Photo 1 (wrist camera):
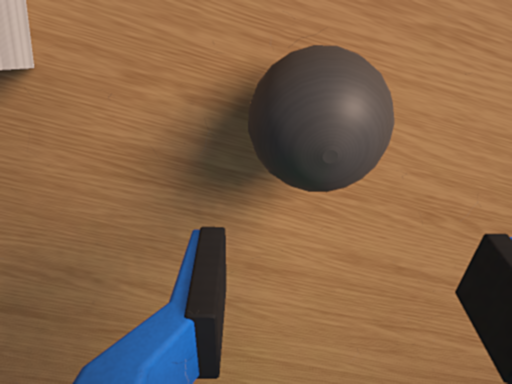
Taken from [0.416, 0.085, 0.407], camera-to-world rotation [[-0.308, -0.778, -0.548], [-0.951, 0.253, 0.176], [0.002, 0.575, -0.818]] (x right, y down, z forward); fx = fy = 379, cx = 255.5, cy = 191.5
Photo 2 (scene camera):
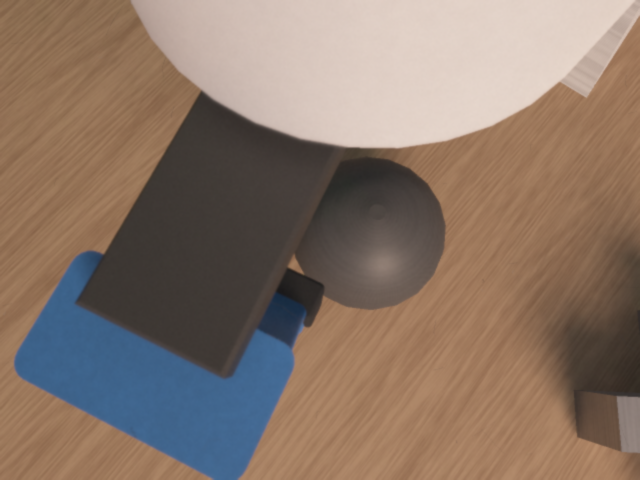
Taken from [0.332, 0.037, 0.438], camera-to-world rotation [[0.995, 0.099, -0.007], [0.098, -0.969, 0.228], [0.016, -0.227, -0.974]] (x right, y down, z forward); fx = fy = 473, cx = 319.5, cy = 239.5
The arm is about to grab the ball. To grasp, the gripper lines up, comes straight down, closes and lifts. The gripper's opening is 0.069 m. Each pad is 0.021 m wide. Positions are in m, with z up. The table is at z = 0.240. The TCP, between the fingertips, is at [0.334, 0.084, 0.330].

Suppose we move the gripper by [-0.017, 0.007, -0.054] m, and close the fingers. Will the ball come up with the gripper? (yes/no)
no

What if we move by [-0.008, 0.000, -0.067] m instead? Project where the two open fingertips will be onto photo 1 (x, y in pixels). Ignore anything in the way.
[242, 161] and [397, 165]

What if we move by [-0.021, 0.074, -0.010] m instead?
[59, 323] and [246, 326]
